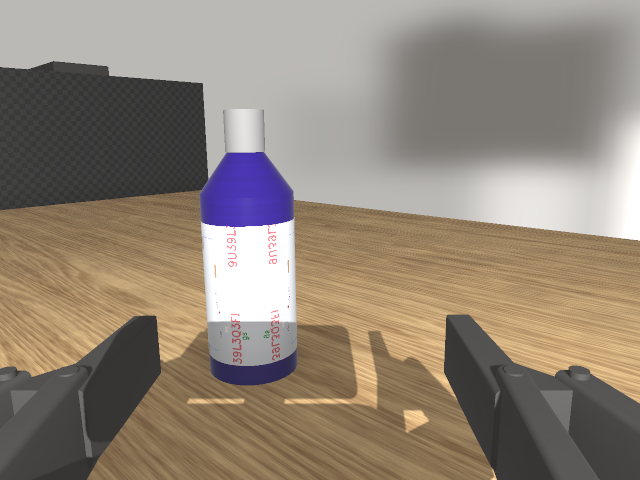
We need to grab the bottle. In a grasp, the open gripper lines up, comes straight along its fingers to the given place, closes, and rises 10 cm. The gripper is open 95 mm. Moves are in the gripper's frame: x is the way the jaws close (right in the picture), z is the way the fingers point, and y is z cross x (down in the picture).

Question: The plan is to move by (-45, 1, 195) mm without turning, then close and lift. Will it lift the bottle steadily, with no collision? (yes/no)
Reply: yes

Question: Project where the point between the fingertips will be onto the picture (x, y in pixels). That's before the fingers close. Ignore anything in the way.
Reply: (254, 233)

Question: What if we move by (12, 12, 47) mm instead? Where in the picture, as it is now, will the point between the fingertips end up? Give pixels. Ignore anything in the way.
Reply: (335, 325)

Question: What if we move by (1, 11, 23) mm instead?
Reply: (308, 347)

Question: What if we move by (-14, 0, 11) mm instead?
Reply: (263, 331)

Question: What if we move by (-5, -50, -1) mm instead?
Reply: (280, 195)
